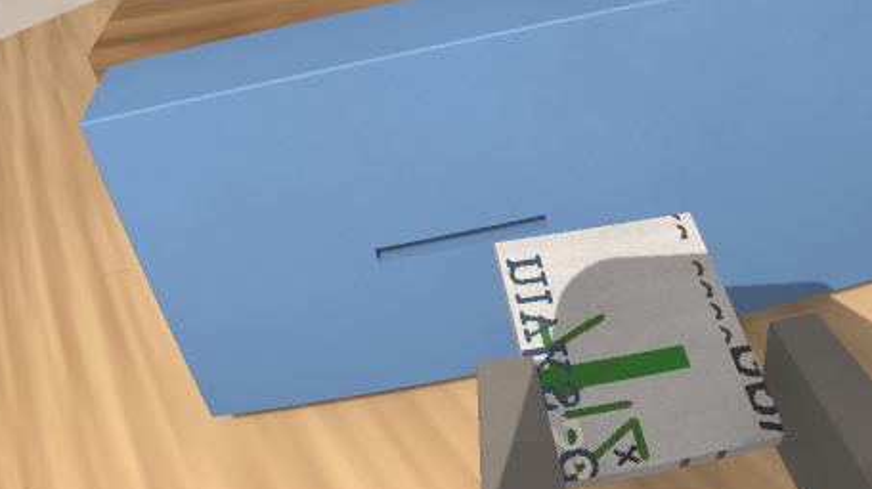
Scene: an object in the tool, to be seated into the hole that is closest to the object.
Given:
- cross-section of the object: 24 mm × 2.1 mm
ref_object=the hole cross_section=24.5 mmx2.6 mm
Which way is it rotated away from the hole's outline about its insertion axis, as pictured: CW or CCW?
CW

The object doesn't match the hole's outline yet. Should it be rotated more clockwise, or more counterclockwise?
It should be rotated more counterclockwise.

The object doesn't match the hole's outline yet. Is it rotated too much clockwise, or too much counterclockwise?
It's rotated too much clockwise.

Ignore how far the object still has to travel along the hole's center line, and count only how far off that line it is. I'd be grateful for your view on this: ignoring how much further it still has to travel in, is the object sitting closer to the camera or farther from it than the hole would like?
closer

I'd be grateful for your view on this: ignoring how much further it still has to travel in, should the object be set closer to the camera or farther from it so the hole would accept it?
farther

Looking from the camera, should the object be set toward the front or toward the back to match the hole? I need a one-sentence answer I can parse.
It should be set toward the back.

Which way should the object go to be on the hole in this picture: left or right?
left

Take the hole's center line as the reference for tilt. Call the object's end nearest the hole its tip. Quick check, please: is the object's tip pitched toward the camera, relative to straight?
Yes

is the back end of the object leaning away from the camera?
yes
